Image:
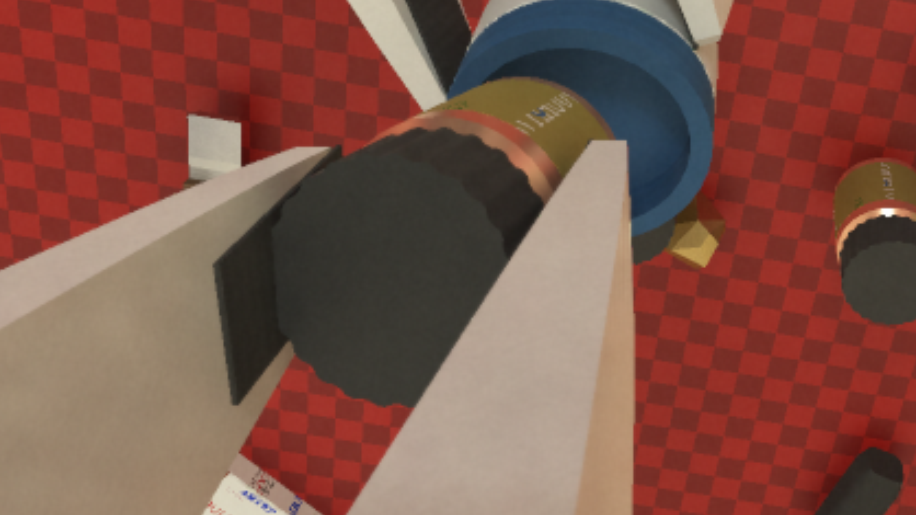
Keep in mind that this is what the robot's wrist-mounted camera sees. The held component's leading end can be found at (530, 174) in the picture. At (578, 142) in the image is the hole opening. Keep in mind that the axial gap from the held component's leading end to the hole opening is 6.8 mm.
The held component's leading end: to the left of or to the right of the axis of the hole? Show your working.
Leading end at (530, 174), hole at (578, 142)
Gap along the axis ≈ 6.8 mm
Pushed straight in, it lands at (539, 144)
Its miss has a component of 36.9 px to the left
Scale that way ≈ 6.9 px/mm
Offset = 36.9 / 6.9 = 5.3 mm
Answer: left
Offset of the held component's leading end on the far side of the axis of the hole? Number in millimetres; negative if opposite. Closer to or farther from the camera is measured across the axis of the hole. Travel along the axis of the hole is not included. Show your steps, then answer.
Leading end at (530, 174), hole at (578, 142)
Gap along the axis ≈ 6.8 mm
Pushed straight in, it lands at (539, 144)
Its miss has a component of 10.6 px further from the camera
Scale that way ≈ 5.36 px/mm
Offset = 10.6 / 5.36 = 2.0 mm
Answer: 2.0
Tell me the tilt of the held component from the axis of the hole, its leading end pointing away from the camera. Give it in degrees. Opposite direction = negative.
21
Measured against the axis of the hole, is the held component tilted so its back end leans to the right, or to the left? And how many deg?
left, 15 deg
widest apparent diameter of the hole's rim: 227 px
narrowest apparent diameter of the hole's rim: 176 px
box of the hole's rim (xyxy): [465, 47, 690, 226]
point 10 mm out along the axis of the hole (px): (567, 186)
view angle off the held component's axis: 25 deg
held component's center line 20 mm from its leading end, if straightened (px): (501, 277)
